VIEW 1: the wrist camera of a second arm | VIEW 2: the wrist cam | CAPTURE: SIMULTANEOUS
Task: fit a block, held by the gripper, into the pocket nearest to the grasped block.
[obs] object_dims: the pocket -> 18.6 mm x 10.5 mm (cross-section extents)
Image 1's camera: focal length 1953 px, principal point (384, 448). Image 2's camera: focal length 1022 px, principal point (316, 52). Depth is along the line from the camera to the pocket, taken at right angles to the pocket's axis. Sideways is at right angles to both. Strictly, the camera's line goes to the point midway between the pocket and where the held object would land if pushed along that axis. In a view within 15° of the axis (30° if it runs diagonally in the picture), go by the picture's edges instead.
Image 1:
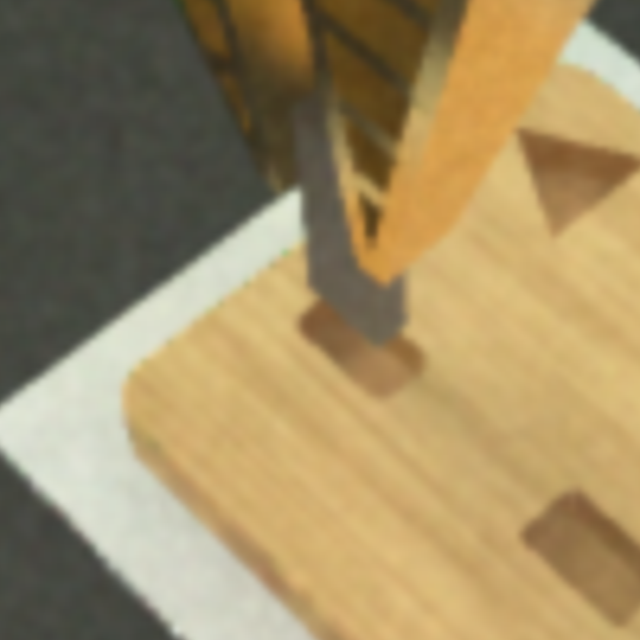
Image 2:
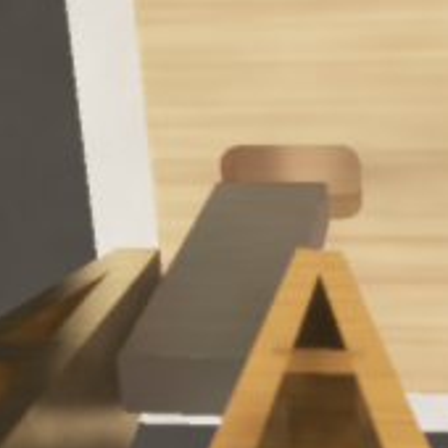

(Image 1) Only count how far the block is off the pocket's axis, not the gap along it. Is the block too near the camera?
No
